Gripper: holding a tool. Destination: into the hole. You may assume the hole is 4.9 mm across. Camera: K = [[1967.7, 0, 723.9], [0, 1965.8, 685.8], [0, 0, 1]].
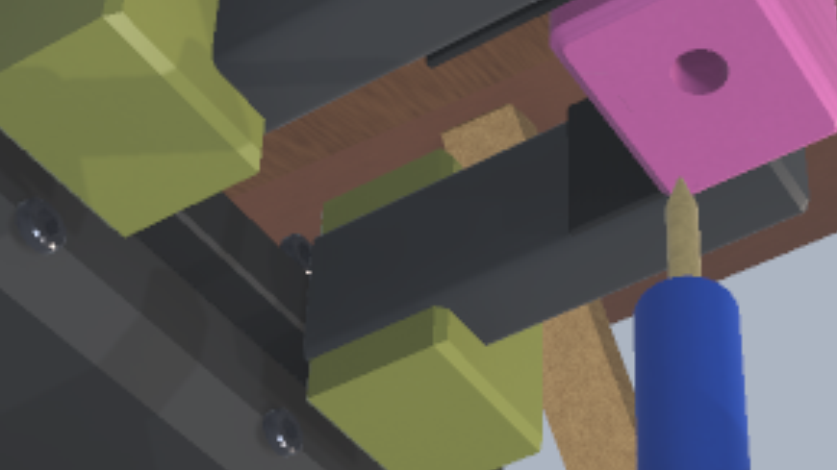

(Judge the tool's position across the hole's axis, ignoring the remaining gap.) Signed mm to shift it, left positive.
-2.0 mm
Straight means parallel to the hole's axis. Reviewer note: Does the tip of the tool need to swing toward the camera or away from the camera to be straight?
The tip needs to swing 6° toward the camera.
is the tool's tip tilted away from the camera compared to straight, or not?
yes
